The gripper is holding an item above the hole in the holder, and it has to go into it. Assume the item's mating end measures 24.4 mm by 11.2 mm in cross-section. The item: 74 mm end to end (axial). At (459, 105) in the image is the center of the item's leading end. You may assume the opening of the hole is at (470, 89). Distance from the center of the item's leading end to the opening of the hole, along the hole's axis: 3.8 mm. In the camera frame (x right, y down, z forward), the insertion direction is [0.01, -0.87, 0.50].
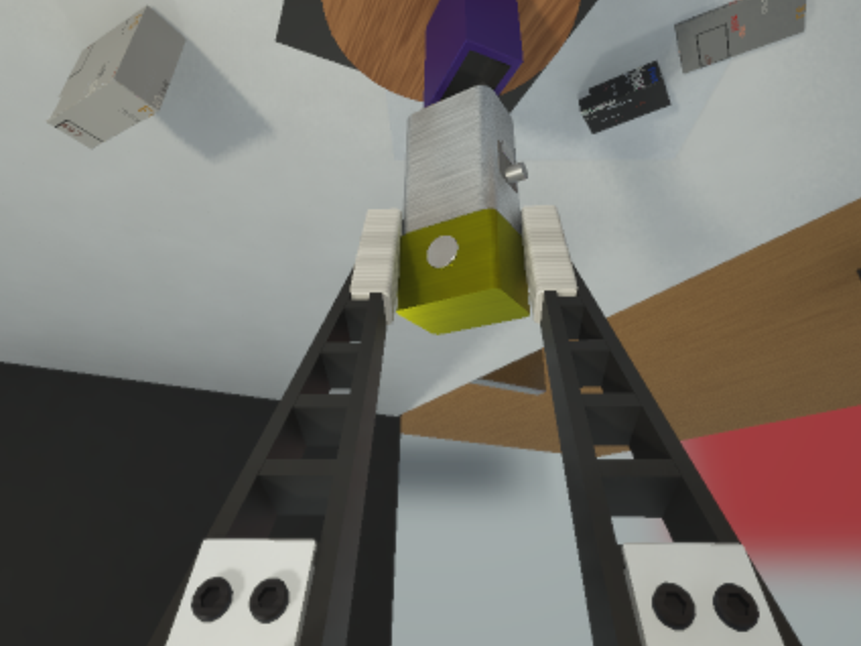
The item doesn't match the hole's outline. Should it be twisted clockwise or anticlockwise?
anticlockwise
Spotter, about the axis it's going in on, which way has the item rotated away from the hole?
Clockwise
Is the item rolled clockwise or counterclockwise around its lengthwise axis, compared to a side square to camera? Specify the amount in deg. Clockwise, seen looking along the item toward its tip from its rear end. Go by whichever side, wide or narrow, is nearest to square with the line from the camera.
Counterclockwise, 28°
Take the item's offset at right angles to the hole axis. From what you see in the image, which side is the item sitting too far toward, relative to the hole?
The left
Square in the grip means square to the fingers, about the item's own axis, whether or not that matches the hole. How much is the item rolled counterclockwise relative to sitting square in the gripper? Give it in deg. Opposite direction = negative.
29
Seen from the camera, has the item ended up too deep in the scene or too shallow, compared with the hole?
Too deep
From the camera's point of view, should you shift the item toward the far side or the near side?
The near side
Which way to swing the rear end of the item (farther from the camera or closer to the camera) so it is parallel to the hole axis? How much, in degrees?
Closer, 2°
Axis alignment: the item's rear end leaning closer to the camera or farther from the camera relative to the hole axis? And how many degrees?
Farther, 2°
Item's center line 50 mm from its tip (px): (462, 235)
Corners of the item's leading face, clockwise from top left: (421, 108), (483, 81), (498, 102), (438, 127)
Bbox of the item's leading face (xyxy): [421, 81, 498, 127]
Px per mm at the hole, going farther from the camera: 2.3
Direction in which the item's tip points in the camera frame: [0.01, -0.88, 0.47]
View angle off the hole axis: 43°
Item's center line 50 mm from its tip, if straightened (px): (461, 232)
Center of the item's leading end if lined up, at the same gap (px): (470, 97)
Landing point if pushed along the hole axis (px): (459, 97)
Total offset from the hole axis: 5.0 mm
